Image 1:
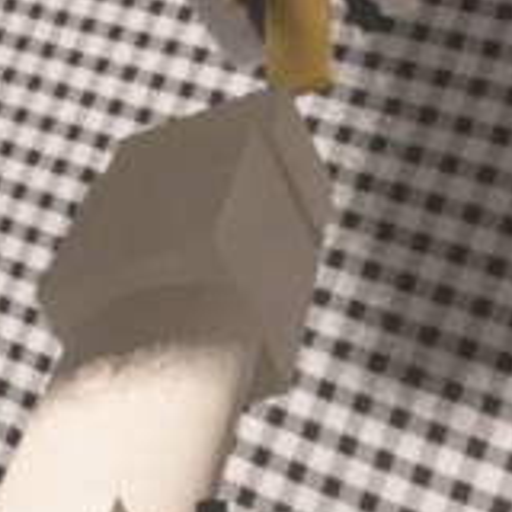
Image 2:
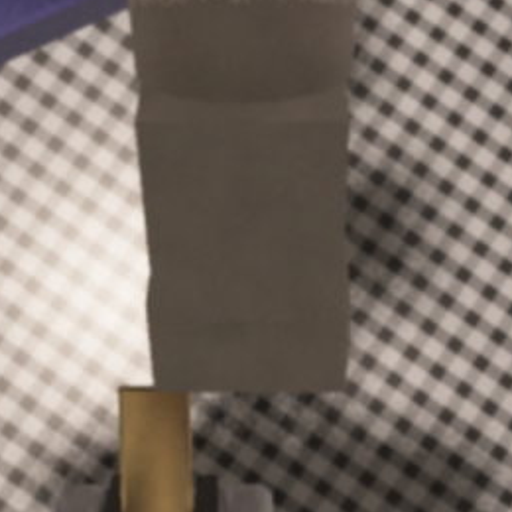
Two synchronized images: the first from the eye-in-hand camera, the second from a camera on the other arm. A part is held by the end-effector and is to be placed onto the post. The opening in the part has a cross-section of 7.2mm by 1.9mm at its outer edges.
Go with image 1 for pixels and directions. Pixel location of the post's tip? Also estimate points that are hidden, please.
(299, 92)

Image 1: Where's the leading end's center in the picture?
(227, 165)

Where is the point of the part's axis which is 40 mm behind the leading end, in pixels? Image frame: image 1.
(135, 414)

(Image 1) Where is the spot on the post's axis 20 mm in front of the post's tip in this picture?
(303, 260)

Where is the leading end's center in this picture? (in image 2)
(250, 345)

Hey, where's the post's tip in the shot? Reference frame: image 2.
(153, 388)

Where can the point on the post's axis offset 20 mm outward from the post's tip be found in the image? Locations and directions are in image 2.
(148, 180)

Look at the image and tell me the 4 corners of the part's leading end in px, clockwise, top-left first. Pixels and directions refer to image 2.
(162, 299), (340, 299), (347, 394), (152, 395)

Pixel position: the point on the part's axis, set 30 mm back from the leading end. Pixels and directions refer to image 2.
(243, 74)

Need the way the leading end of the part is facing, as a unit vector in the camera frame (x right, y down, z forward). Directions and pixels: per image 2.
[0.01, 0.80, 0.60]

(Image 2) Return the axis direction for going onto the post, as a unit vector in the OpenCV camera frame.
[0.00, 0.96, 0.27]

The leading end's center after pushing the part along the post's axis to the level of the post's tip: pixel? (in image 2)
(250, 373)

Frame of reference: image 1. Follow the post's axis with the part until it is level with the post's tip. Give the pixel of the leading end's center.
(227, 142)

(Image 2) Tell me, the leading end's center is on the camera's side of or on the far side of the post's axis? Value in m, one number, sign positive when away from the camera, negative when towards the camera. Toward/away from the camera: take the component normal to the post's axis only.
0.0024

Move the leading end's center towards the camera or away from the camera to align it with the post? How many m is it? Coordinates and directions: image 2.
Towards, 0.0024 m

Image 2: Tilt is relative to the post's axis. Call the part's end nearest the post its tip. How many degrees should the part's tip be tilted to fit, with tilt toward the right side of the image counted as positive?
-2°

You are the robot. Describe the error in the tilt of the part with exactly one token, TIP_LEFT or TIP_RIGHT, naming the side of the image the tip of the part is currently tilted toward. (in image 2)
TIP_RIGHT

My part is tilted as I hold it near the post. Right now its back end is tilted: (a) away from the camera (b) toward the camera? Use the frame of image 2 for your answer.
b

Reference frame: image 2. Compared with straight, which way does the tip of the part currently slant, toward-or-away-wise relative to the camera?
Away from the camera

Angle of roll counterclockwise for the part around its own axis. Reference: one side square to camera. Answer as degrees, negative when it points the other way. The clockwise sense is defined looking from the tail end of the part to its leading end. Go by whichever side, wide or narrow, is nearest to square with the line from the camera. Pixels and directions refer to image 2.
-2
